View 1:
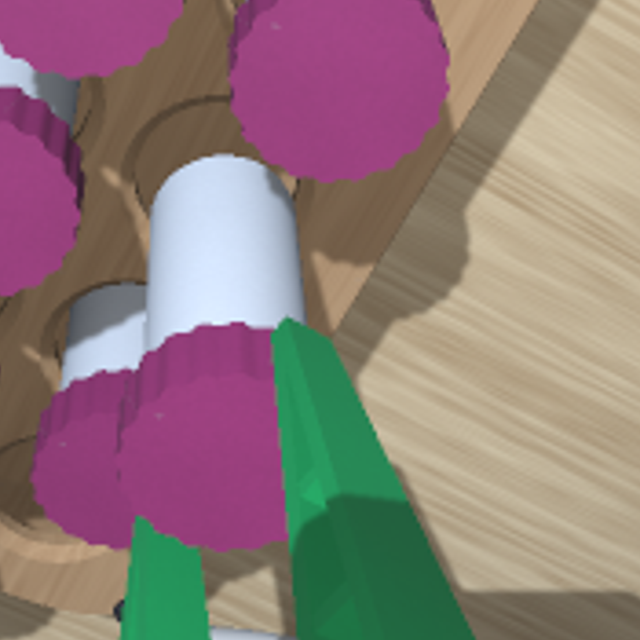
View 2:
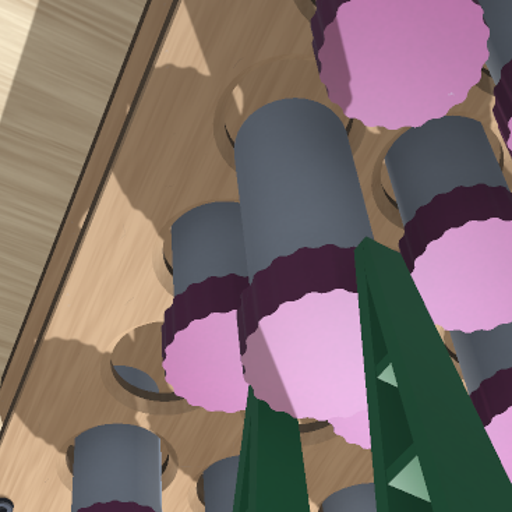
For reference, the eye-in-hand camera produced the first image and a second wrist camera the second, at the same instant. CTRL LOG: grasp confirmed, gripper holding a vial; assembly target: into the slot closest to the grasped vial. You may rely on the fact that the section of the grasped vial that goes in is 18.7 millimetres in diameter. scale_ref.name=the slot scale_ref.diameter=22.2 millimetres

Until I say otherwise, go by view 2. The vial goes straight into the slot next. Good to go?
Yes. It's lined up and straight, so guide it straight in.
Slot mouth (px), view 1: (216, 186)
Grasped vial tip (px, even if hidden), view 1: (223, 217)
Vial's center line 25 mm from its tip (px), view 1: (225, 324)
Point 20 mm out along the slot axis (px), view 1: (218, 264)
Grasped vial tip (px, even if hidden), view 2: (290, 145)
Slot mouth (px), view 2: (290, 124)
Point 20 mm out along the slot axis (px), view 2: (303, 191)
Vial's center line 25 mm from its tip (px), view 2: (307, 237)
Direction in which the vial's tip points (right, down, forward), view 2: [-0.08, -0.67, 0.74]
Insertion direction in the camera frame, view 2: [-0.08, -0.67, 0.74]
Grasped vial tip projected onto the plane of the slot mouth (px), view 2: (286, 121)
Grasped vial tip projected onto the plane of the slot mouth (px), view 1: (222, 190)
